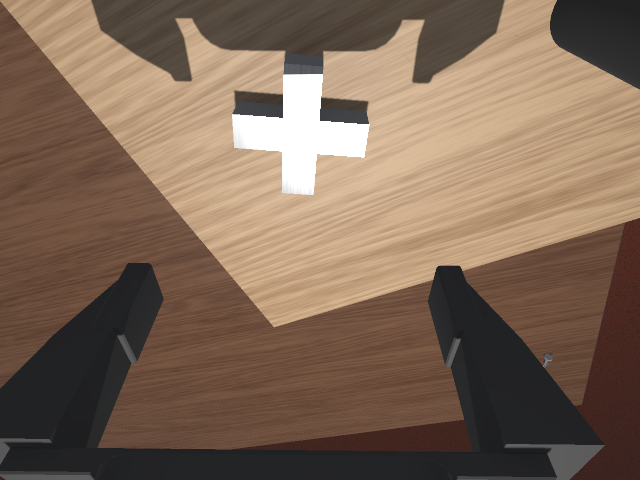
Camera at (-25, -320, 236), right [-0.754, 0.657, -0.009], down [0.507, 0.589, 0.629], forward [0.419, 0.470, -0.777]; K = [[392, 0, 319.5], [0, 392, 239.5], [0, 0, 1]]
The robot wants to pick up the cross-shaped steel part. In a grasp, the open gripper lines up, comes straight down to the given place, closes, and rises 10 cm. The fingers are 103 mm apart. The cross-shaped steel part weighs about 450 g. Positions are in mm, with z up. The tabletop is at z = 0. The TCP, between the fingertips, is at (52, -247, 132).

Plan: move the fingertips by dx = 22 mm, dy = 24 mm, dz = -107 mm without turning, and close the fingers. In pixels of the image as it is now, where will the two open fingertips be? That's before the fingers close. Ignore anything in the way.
(225, 199) and (385, 201)

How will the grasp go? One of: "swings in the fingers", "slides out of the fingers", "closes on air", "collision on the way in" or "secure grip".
closes on air

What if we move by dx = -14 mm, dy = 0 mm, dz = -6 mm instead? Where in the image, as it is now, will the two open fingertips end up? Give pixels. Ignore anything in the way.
(185, 253) and (461, 255)

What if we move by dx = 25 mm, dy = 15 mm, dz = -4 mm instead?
(156, 322) and (396, 324)
